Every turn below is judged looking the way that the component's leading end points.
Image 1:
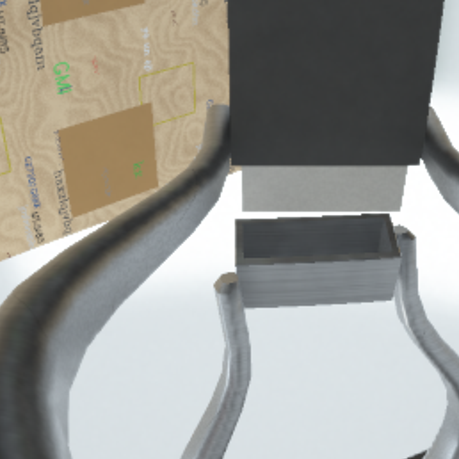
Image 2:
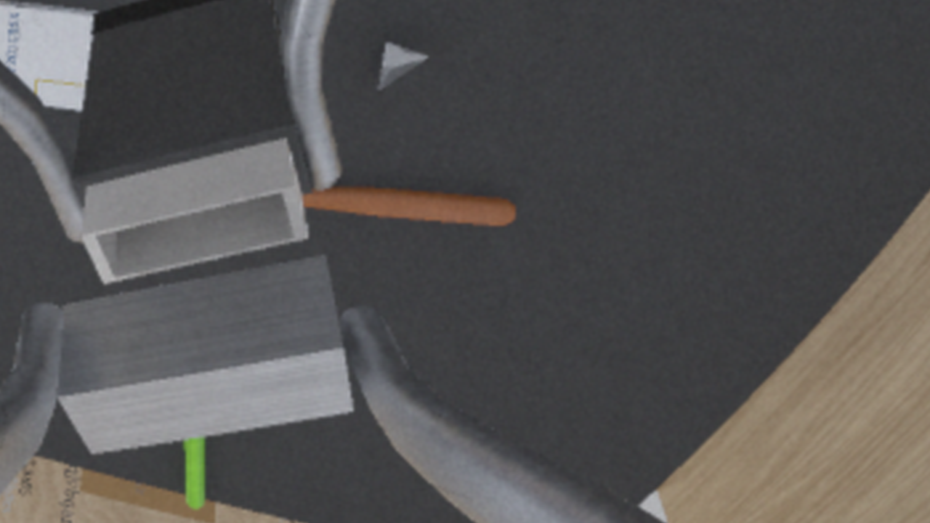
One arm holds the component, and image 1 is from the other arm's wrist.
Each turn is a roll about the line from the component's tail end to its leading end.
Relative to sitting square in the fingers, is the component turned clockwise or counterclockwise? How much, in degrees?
17° counterclockwise
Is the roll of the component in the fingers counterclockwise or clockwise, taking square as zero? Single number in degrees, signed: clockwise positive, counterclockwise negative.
-17
